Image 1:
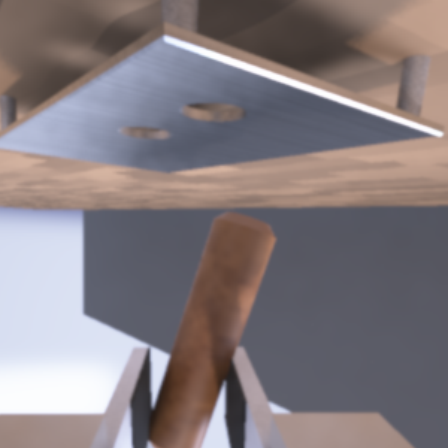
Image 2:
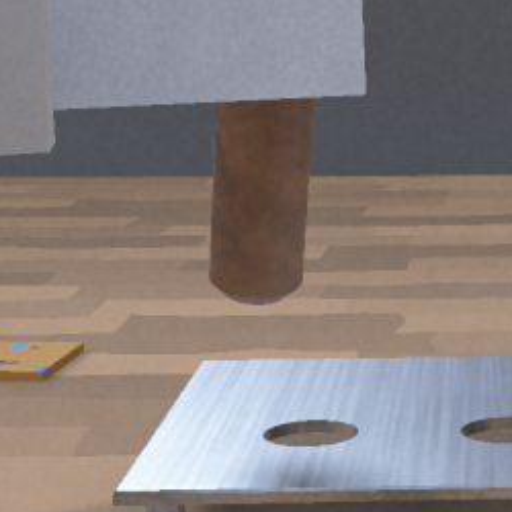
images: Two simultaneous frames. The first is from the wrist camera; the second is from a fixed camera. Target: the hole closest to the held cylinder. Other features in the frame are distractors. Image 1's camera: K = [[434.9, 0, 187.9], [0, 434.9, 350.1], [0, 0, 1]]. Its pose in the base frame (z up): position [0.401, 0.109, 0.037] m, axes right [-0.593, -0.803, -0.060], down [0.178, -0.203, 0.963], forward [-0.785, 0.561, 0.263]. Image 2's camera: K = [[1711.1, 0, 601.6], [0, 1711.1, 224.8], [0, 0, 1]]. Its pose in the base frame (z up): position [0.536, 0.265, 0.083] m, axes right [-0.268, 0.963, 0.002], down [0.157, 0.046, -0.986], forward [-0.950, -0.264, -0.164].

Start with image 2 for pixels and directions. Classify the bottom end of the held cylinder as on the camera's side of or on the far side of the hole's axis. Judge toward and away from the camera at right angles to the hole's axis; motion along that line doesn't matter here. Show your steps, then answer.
Image 2: tip at (255, 290), hole at (310, 433)
Image 1: tip at (248, 219), hole at (213, 112)
Let g be the gap along the axis, d the offset away from image 2's camera, and s the offset to the right in image 2
s ≈ -7.1 mm
In image 2 it looks 20.4 mm out along the axis: 0.96 g + 0.28 d = 20.4
In image 1 it looks 8.3 mm across the axis (right is positive): 0.87 d - 0.49 s = 8.3
Solving: g = 19.6 mm, d = 5.5 mm
Answer: far side
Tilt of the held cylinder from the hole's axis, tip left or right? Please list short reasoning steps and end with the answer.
Tip at (255, 290)
20 mm back along its center line: (262, 159)
If it were straight, that would be at (251, 150)
The difference has a component of 11.1 px right
At about 7.36 px/mm, that's 11.1 / 7.36 = 1.5 mm
Its rear end leans asin(1.5 / 20) = 4° that way, so its tip points left
Answer: left
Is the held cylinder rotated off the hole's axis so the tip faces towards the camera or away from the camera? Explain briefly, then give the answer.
If it were straight, the held cylinder would be seen about 79° from end-on
It's seen about 64° from end-on
Its rear end leans 79 - 64 = 15° towards the camera, so its tip points away from the camera
Answer: away
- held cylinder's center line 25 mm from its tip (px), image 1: (208, 336)
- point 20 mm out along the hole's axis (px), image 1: (206, 219)
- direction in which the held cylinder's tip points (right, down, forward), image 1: [0.31, -0.93, -0.21]
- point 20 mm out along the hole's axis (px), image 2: (307, 294)
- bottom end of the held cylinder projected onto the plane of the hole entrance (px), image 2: (259, 424)
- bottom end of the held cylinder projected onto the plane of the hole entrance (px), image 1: (258, 110)
